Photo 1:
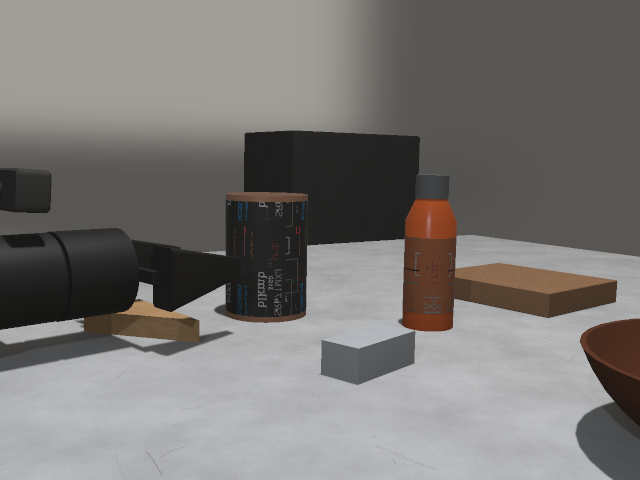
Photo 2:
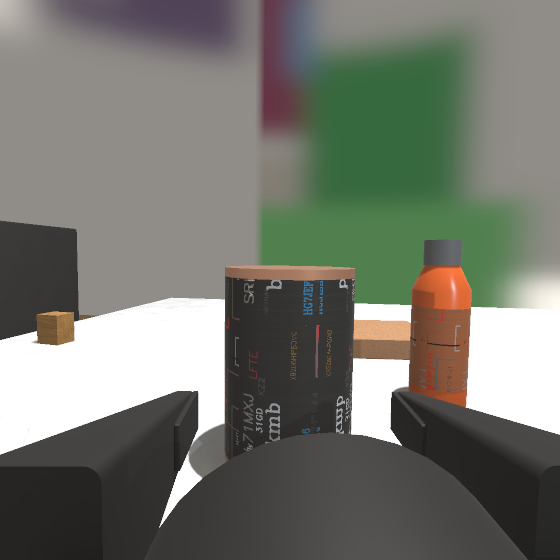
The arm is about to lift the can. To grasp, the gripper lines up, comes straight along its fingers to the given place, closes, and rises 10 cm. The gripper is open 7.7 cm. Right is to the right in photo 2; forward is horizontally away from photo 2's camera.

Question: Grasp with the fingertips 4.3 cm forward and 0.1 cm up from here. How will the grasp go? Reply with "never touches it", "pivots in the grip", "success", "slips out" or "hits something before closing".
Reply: slips out

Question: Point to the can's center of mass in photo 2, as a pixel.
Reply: [288, 361]
